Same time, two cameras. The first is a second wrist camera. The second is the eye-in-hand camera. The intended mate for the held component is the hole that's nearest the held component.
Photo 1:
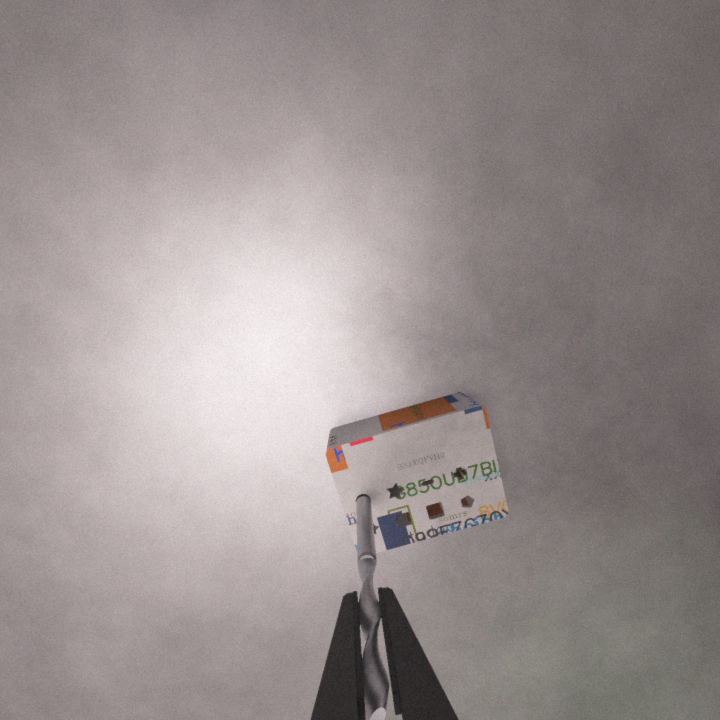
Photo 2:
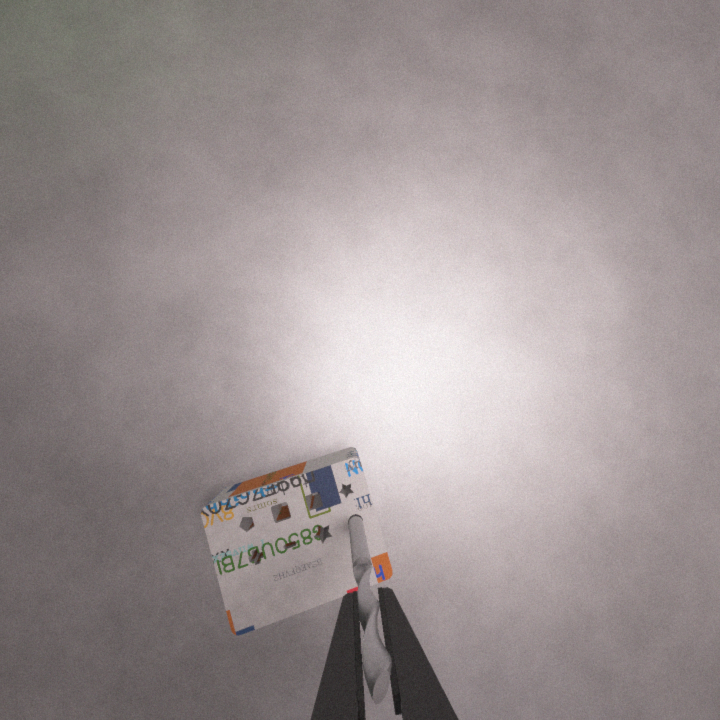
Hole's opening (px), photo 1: [363, 500]
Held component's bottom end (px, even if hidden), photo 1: [363, 502]
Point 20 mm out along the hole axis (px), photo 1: [365, 532]
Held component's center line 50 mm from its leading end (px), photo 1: [370, 607]
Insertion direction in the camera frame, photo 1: [-0.03, -0.16, 0.99]
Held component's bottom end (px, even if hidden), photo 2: [355, 523]
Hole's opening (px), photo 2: [355, 522]
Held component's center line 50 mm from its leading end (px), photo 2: [368, 602]
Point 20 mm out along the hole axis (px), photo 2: [358, 545]
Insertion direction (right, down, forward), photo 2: [-0.08, 0.08, 0.99]
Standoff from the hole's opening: 1.1 mm
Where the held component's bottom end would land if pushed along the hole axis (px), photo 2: [355, 522]
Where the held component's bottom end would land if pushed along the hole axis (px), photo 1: [363, 500]
